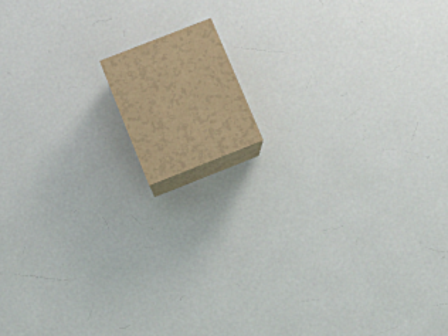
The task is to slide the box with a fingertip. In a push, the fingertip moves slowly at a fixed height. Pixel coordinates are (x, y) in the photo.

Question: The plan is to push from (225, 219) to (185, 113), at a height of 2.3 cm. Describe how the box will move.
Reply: It slides along with almost no turn.

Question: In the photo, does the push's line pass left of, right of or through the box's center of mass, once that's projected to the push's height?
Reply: Through it

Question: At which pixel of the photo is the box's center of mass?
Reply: (182, 110)

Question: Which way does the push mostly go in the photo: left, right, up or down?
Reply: up
